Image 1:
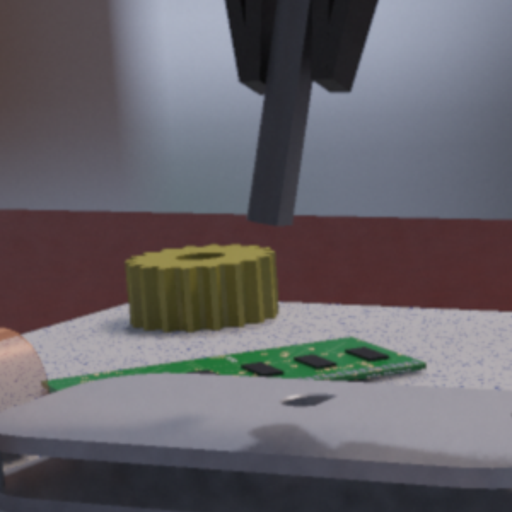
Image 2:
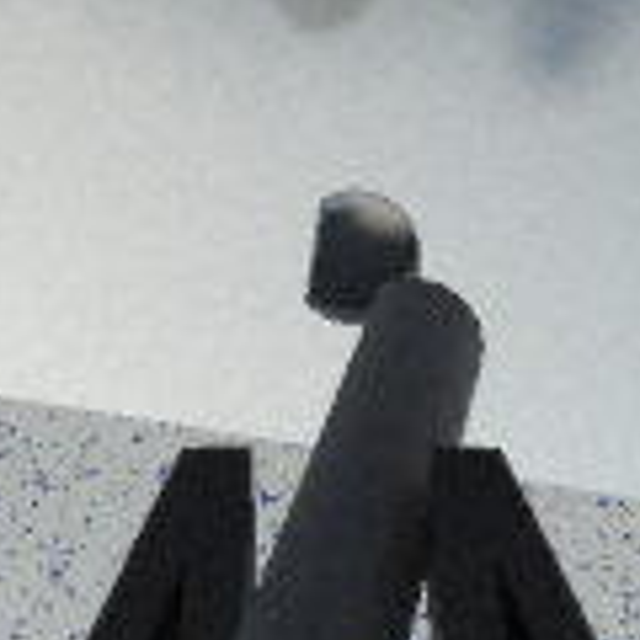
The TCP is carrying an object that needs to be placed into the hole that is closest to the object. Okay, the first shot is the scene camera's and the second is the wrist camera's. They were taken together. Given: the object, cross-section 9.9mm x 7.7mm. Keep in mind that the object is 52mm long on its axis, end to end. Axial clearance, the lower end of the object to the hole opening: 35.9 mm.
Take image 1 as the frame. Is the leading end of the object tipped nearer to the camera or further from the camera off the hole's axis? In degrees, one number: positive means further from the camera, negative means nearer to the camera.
-3
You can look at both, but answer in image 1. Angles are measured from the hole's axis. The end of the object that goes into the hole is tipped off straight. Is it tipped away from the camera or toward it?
toward
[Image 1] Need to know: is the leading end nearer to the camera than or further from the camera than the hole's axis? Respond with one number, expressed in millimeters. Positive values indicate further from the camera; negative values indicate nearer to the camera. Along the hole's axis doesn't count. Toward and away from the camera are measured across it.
-1.0
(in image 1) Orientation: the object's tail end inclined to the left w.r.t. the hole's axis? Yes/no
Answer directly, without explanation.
no
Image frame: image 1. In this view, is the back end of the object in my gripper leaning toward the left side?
No
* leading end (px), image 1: [271, 223]
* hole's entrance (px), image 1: [309, 400]
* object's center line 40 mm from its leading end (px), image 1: [300, 18]
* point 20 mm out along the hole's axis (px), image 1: [302, 300]
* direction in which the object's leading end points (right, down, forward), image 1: [-0.15, 0.98, 0.12]
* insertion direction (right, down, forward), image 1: [0.05, 0.98, 0.19]
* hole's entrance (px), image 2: [355, 257]
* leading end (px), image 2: [417, 343]
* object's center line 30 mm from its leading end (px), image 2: [347, 550]
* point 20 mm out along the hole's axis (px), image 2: [356, 320]
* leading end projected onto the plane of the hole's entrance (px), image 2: [403, 226]
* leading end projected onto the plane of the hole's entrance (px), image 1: [283, 402]
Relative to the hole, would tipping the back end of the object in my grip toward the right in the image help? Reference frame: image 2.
Yes
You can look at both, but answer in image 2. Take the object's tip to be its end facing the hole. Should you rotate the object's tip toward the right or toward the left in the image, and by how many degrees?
Toward the left, 10°
